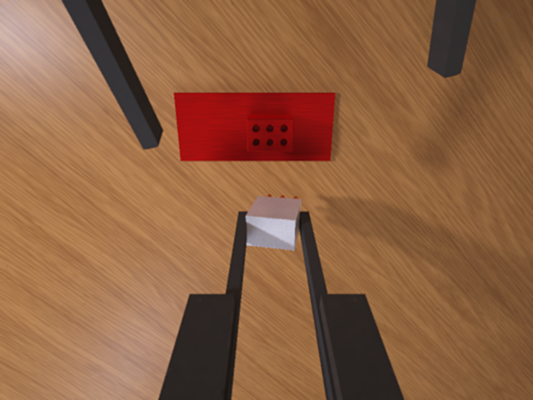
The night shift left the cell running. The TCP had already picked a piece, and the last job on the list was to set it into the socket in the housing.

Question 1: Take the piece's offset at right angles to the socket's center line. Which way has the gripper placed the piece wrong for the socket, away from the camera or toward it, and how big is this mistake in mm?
Away from the camera, 41.1 mm.

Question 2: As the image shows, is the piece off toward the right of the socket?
Yes

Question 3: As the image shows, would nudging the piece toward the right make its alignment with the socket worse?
Yes

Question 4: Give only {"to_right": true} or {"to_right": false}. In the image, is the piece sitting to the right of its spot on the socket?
{"to_right": true}

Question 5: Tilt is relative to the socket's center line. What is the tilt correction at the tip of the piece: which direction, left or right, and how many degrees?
Left, 12°

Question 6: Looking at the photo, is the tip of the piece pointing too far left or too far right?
It's pointing too far right.

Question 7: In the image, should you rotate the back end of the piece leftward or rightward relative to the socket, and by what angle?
Rightward, 12°
